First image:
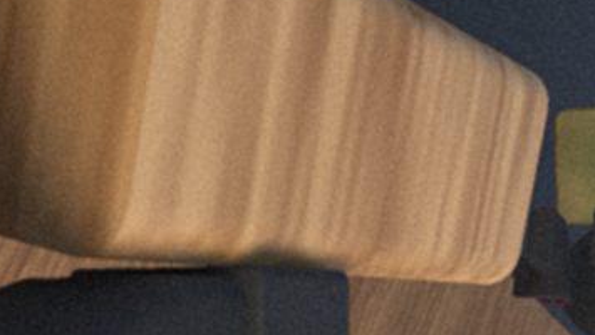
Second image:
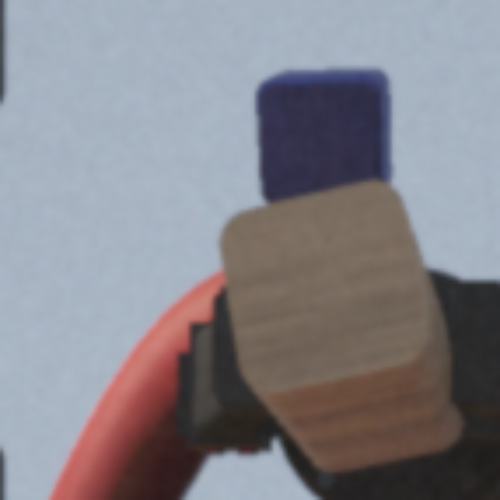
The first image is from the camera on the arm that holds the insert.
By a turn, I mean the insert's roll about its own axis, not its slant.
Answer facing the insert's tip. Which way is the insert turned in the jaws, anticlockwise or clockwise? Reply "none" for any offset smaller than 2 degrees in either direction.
anticlockwise

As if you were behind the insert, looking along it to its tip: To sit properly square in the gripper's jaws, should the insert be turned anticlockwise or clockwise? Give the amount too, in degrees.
11.7 degrees anticlockwise
